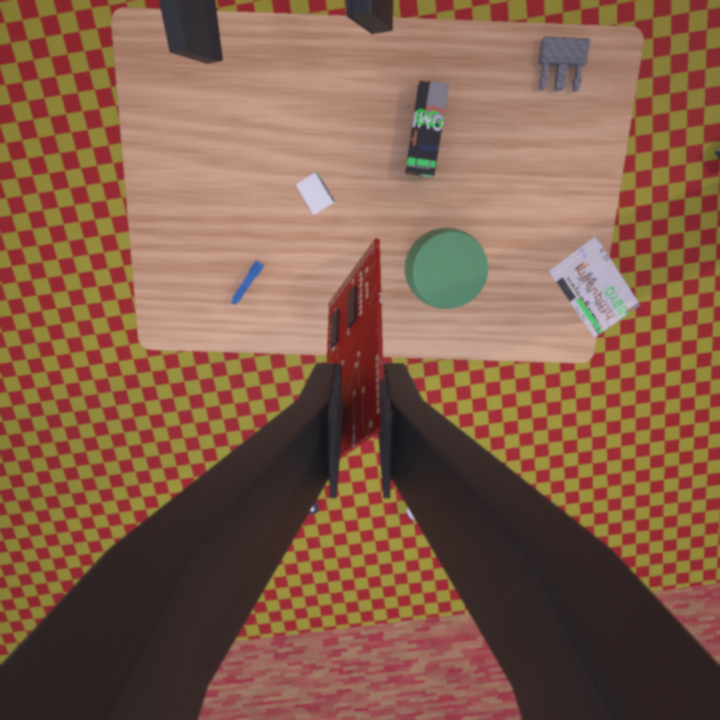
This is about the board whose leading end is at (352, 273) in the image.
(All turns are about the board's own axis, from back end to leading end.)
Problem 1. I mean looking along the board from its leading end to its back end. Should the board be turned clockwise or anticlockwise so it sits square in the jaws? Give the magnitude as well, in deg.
26 degrees clockwise

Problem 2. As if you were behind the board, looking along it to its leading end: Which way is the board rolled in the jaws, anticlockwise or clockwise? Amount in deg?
26 degrees clockwise

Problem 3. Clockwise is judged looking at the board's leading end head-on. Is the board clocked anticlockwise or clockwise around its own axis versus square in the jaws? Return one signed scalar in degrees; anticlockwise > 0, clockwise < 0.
26

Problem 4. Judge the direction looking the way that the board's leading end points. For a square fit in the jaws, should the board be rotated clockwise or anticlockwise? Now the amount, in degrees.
26 degrees anticlockwise
